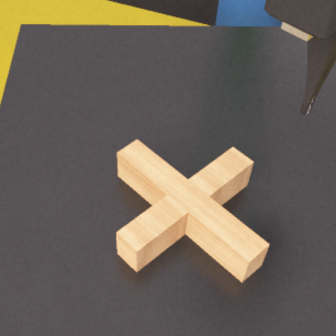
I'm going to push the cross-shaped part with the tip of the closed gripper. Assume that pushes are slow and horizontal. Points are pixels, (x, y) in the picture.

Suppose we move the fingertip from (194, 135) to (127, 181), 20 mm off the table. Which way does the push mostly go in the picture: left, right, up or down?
left

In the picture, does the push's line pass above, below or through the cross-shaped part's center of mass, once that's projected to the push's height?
Above it

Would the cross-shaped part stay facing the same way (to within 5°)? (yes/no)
no
